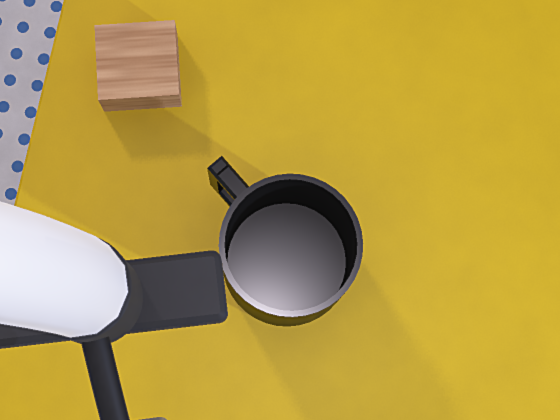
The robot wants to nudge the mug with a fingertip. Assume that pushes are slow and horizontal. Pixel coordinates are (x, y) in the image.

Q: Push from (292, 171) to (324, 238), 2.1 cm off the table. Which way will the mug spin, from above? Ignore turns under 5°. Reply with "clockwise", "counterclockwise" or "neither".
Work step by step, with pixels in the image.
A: In the image, it goes mostly down.
The center of mass is at (282, 248).
The push's line passes right of the center of mass.
Pushing down, right of the center of mass, turns it clockwise.
Answer: clockwise
